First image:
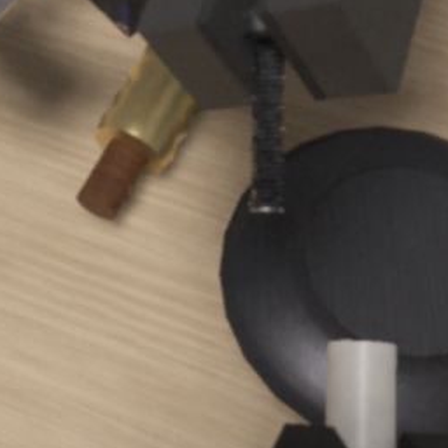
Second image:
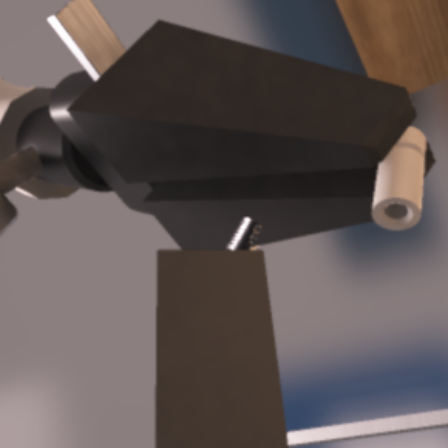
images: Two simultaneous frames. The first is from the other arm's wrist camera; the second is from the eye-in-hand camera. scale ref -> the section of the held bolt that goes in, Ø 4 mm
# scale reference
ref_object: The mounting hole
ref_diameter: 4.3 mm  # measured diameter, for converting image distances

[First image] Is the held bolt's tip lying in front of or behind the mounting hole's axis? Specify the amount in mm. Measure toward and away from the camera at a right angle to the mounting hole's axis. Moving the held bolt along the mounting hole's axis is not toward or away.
in front, 23 mm
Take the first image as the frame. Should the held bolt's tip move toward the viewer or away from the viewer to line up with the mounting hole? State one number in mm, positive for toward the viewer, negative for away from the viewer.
-23
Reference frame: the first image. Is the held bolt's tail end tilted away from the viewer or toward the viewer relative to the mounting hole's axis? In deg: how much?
toward, 10.1°
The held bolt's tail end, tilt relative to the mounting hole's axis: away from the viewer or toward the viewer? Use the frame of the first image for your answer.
toward
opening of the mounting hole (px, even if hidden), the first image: [361, 344]
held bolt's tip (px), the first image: [266, 211]
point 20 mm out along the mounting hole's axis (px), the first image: [363, 197]
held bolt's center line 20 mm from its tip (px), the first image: [269, 39]
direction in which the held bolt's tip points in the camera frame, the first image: [-0.03, 1.00, -0.04]
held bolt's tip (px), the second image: [251, 224]
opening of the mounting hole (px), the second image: [395, 214]
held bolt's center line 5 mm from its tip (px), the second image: [240, 243]
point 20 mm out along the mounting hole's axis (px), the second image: [387, 295]
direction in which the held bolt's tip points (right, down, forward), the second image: [0.48, -0.73, 0.49]
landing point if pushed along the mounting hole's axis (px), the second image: [266, 180]
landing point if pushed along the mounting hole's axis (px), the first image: [262, 320]
